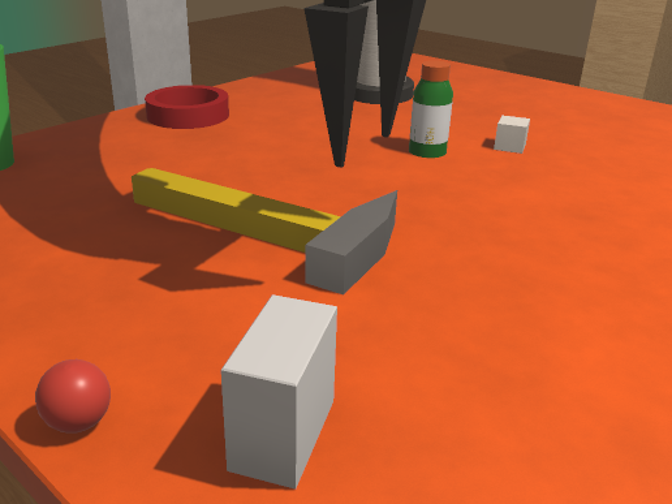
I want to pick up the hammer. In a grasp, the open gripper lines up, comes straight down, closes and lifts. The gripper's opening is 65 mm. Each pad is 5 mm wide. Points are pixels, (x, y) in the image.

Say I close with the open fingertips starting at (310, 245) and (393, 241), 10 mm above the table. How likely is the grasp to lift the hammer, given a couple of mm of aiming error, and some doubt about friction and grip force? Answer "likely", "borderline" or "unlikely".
borderline
